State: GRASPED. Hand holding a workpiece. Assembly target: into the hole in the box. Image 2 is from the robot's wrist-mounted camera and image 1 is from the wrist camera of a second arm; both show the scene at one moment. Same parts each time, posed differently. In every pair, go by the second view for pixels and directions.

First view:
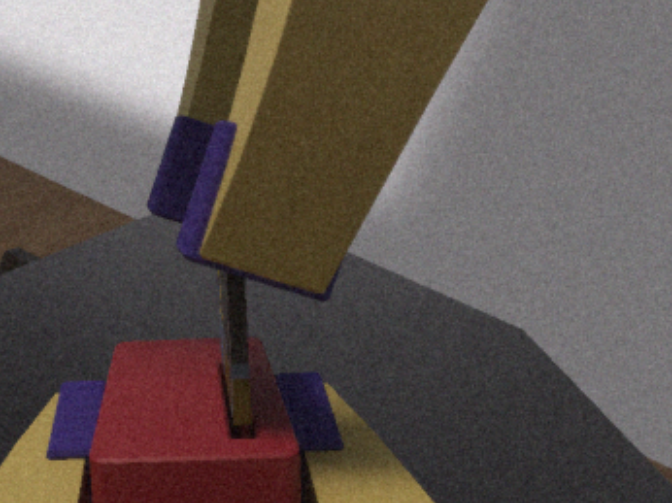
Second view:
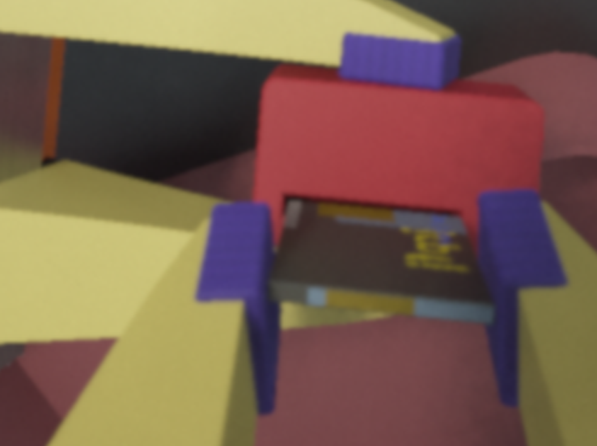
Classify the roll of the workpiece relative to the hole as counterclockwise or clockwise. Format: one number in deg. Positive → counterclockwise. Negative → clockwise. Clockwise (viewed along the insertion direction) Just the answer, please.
0.0

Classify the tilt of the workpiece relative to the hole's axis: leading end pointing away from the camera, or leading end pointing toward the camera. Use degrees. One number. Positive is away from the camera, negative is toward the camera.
0.0
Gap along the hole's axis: 0.9 mm

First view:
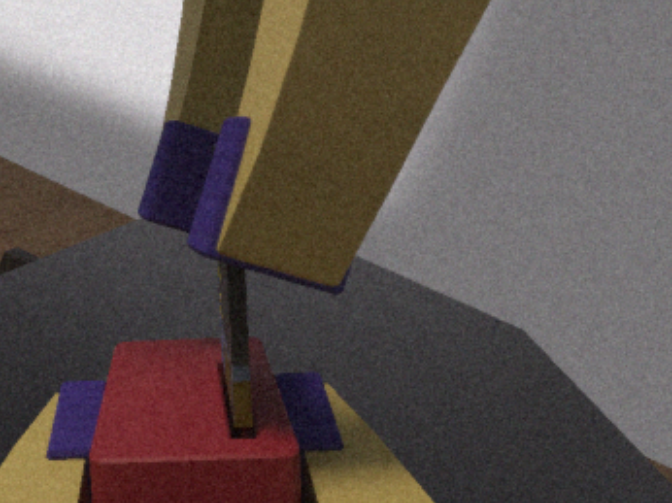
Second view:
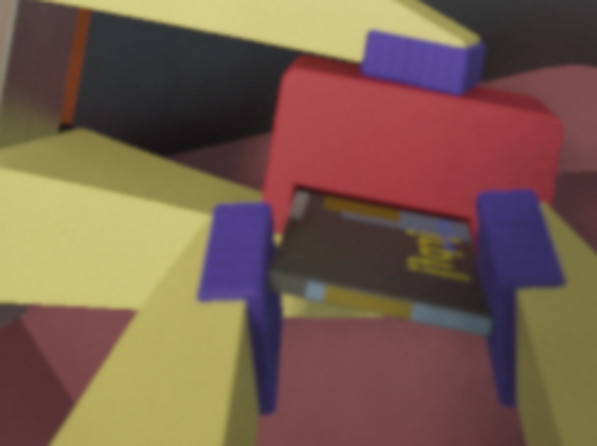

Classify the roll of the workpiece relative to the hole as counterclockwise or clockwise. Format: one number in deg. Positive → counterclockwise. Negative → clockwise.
0.0

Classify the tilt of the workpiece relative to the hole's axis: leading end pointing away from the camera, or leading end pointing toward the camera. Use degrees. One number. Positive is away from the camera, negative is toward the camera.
0.0

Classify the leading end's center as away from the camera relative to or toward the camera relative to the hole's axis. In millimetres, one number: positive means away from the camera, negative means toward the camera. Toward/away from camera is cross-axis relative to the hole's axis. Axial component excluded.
0.0
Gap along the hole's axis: 0.8 mm

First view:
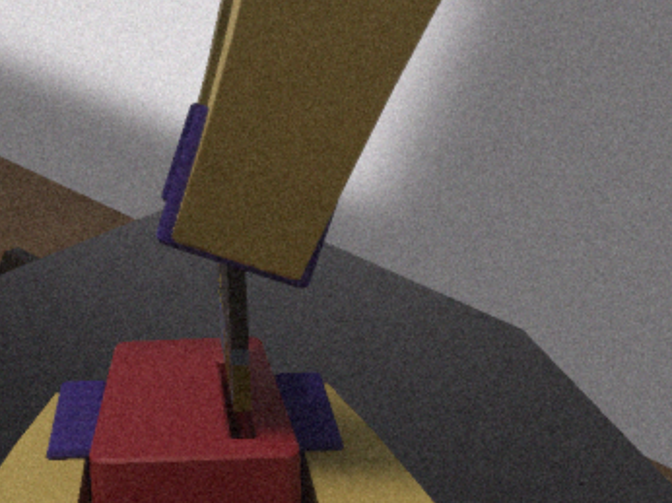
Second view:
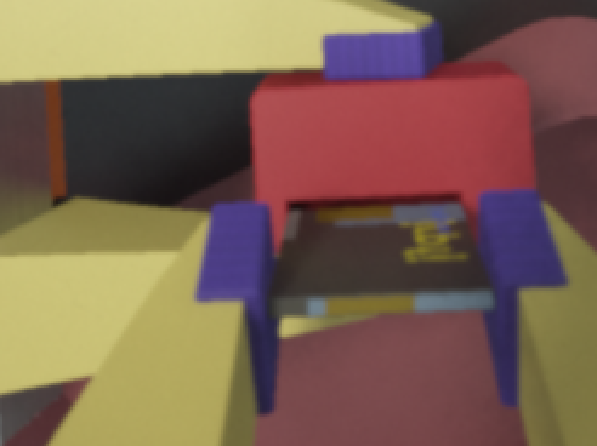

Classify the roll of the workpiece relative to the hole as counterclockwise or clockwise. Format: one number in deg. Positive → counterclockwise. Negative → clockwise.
0.0

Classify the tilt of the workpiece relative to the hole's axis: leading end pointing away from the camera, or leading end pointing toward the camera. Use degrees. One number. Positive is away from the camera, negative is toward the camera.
0.0

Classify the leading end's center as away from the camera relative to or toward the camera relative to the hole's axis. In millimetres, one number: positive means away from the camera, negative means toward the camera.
0.0
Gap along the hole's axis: 2.7 mm

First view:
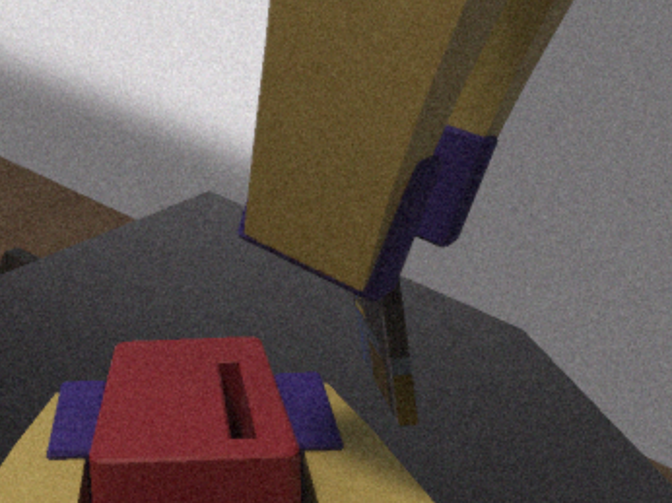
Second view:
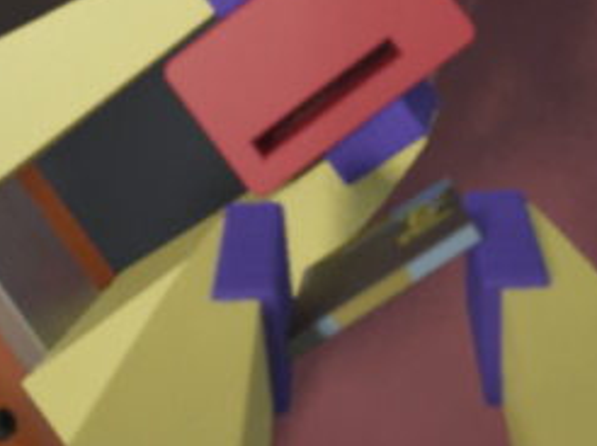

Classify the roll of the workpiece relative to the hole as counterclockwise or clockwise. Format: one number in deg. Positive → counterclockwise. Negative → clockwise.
-4.5

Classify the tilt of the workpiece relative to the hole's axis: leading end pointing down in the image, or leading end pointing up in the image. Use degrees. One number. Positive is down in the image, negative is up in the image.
5.7

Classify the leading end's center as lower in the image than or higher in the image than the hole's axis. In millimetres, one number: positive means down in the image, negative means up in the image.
17.6
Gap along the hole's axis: 2.2 mm

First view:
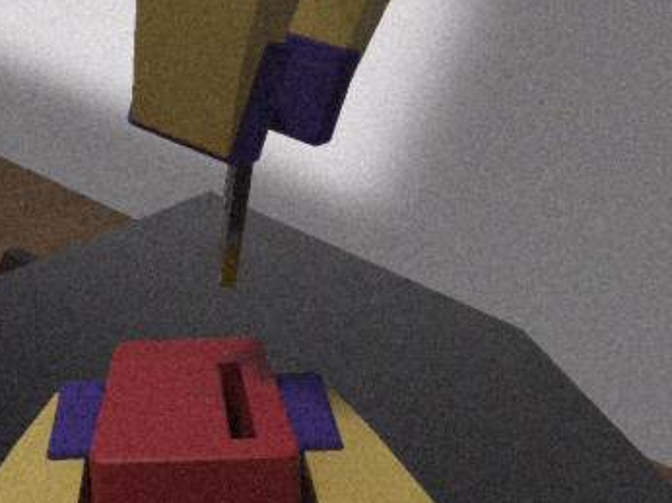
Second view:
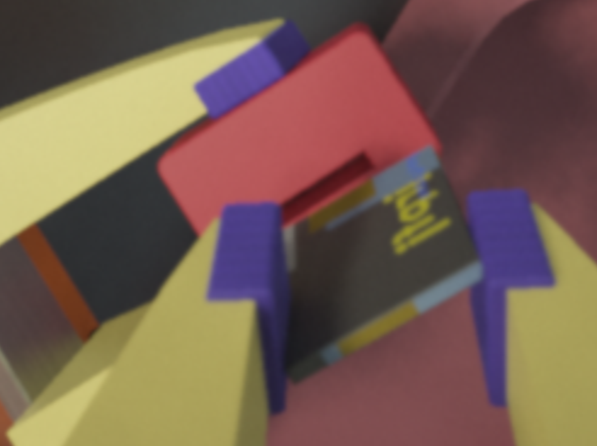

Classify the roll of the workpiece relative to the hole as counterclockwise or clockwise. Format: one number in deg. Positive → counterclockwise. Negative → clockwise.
-2.2

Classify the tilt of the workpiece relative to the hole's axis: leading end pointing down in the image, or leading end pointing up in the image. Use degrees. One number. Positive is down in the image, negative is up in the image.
-9.4

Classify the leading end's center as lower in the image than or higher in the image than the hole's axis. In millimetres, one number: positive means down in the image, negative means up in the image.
-5.9
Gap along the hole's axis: 15.1 mm
